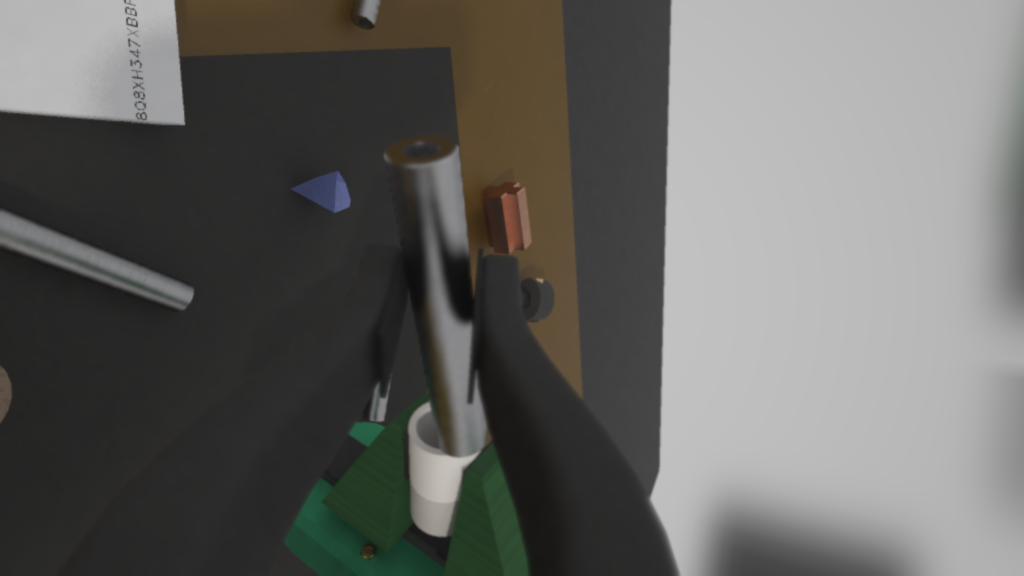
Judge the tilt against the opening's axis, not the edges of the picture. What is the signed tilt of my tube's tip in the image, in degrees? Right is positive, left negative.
7°
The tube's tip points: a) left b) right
b
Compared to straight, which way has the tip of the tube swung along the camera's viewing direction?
Away from the camera
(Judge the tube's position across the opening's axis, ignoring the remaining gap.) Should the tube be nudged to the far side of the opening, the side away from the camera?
Yes
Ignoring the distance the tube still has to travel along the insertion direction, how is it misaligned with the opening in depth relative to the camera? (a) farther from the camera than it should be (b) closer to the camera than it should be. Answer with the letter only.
b
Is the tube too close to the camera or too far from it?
Too close
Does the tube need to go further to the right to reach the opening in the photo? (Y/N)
N
